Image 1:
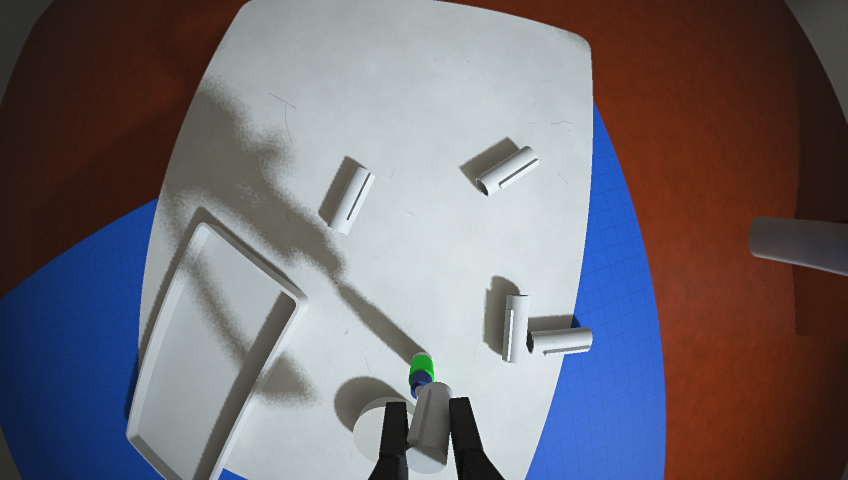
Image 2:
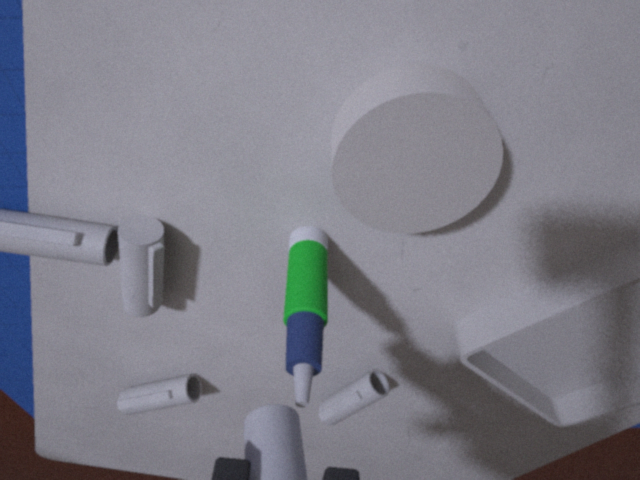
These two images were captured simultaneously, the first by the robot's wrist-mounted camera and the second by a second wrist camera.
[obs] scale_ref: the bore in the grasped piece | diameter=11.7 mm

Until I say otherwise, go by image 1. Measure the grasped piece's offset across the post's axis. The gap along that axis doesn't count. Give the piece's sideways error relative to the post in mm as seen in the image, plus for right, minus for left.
+7.2 mm
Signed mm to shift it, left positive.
7.2 mm
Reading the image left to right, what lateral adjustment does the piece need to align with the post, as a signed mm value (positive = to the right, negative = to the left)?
-7.2 mm
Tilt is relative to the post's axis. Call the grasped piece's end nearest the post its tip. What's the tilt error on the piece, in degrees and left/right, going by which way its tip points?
7.4° right
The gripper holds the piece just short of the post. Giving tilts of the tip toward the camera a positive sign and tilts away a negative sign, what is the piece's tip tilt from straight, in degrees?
+11.9°
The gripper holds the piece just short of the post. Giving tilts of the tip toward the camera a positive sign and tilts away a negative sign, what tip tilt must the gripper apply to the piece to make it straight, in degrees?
-11.9°
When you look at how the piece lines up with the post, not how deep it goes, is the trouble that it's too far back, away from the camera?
No
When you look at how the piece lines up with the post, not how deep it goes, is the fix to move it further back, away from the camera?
Yes
